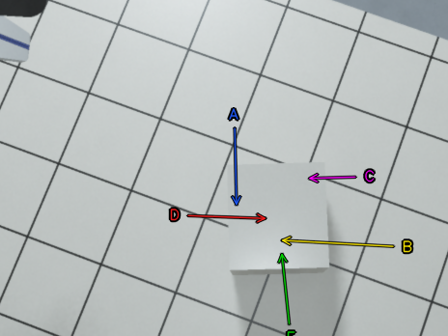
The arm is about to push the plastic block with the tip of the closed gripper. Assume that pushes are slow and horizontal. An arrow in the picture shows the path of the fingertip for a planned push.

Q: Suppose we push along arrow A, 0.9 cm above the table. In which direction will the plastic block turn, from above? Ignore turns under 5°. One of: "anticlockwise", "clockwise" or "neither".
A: anticlockwise
